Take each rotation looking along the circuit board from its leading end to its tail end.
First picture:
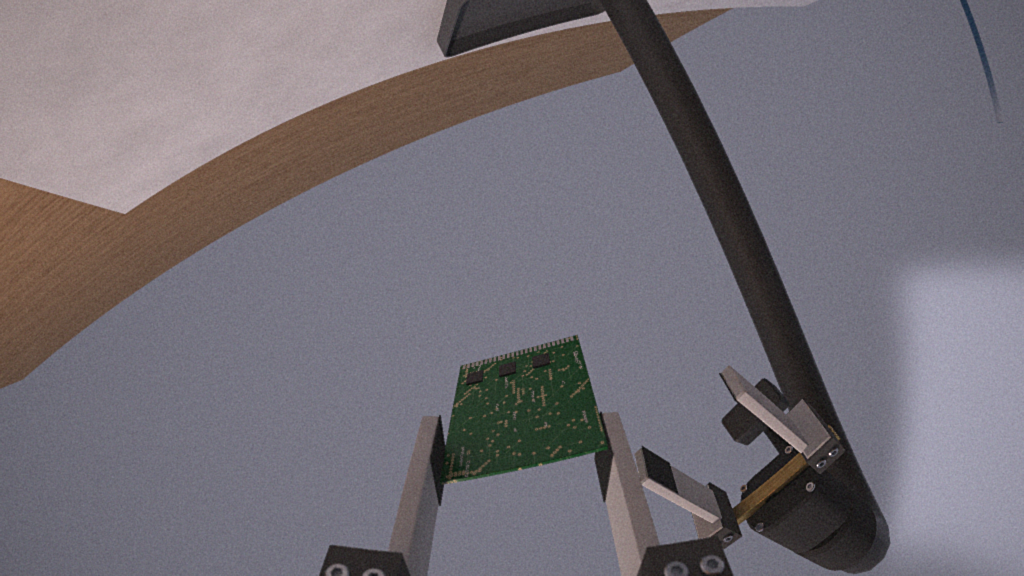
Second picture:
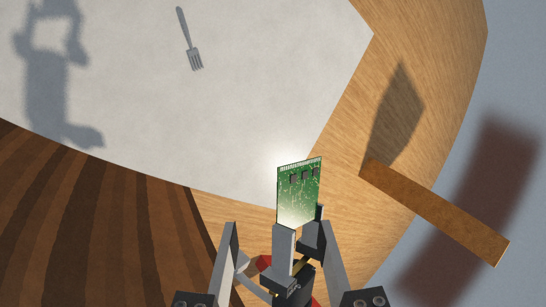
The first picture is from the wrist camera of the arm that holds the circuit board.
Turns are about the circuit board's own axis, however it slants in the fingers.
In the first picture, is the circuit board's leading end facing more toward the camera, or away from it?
away
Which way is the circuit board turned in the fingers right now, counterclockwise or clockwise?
clockwise
